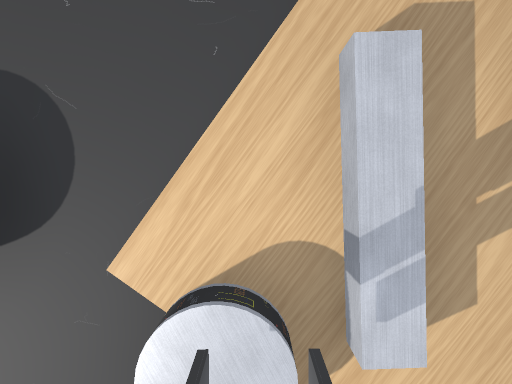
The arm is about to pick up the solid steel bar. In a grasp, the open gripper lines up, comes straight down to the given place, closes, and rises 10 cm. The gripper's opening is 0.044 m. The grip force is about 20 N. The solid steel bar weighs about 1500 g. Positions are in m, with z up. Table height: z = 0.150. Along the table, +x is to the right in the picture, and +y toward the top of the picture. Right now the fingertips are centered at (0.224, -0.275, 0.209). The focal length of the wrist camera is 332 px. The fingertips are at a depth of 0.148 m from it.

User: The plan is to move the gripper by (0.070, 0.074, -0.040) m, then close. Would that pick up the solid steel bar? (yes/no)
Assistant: yes

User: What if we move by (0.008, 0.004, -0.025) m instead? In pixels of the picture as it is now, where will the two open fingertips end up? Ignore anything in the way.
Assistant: (231, 336) and (316, 335)

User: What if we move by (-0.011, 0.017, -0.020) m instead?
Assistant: (191, 315) and (279, 315)
